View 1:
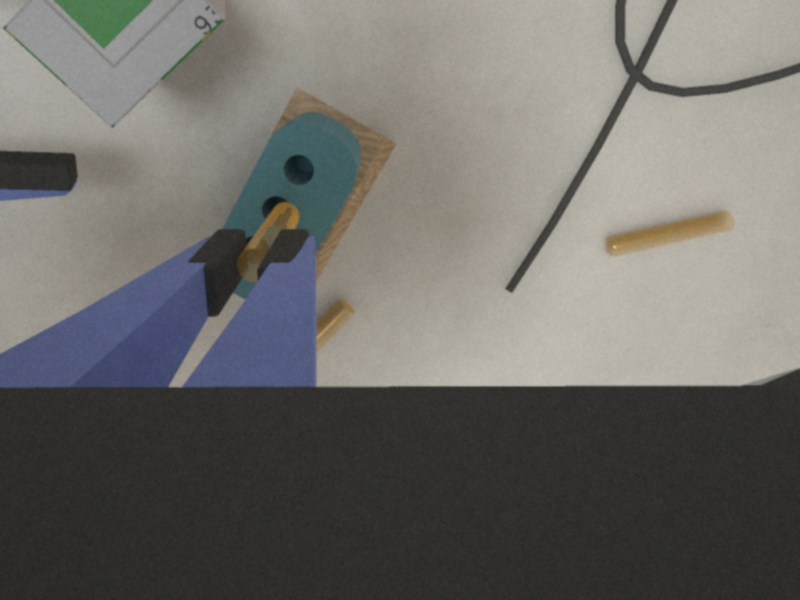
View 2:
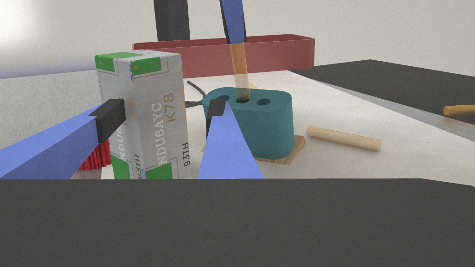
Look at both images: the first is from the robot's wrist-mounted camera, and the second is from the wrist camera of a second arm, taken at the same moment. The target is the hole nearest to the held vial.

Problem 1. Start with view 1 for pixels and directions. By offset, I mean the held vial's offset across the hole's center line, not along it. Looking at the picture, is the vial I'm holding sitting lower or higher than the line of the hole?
lower
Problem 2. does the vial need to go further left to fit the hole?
yes
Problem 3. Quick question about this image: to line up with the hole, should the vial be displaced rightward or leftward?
It should be displaced leftward.
